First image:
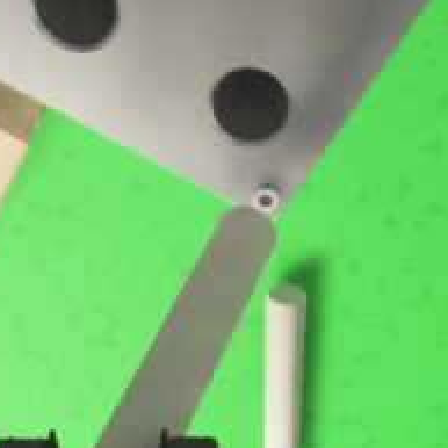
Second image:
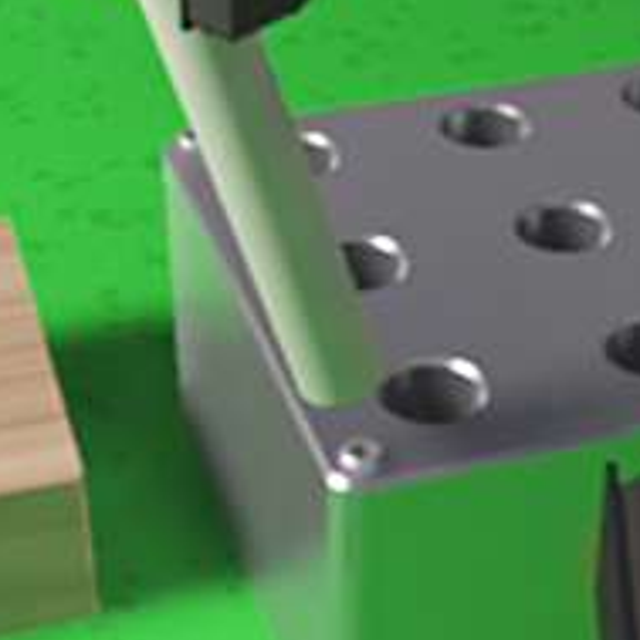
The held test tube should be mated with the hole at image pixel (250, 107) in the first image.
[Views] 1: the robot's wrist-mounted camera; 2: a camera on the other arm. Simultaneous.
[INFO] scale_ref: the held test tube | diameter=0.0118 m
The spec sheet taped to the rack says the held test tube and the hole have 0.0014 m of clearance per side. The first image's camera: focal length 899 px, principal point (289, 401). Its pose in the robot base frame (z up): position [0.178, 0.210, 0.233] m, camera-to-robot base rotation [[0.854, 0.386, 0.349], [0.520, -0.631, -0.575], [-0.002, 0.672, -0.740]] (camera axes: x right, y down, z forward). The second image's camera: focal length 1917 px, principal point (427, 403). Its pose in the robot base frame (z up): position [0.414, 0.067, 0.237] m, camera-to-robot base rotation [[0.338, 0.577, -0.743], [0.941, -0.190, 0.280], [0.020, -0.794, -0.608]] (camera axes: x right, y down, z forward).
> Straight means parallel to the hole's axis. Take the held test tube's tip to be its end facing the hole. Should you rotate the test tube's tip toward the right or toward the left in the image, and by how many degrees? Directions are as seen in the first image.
Toward the left, 16°
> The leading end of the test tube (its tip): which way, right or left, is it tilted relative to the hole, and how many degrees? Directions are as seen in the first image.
Right, 16°
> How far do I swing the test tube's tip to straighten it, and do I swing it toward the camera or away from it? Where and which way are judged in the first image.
10°, away from the camera
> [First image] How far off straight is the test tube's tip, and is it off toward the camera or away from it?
10°, toward the camera
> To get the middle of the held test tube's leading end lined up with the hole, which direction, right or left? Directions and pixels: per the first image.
left
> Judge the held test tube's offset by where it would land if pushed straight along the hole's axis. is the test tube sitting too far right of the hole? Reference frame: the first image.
yes
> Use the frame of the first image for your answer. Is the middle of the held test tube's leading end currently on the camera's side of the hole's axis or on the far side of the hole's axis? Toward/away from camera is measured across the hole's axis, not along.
far side
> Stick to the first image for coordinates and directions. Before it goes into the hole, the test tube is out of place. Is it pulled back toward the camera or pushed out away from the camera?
Pushed out
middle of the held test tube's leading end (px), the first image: (250, 228)
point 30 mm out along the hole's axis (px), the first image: (244, 187)
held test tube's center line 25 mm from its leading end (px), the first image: (204, 317)
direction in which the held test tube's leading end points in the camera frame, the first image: [0.29, -0.74, 0.61]
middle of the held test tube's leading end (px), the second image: (344, 383)
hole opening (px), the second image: (432, 390)
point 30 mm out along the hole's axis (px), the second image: (436, 211)
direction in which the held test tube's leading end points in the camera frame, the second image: [0.29, 0.80, 0.52]
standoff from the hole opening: 11.8 mm
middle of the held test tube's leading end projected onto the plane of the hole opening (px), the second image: (345, 452)
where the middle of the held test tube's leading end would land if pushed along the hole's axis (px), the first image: (252, 197)
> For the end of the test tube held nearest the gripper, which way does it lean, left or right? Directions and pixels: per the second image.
left
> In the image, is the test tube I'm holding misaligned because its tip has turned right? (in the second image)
Yes
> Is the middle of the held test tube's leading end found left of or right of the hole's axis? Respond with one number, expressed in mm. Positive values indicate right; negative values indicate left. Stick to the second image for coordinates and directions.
-12.1
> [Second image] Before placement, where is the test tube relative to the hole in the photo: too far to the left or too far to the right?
It's too far to the left.
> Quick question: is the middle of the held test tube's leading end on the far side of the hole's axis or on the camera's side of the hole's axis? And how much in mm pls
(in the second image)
14.4 mm to the camera's side
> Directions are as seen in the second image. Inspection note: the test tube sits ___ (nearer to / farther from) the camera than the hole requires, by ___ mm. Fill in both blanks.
Nearer to, 14.4 mm
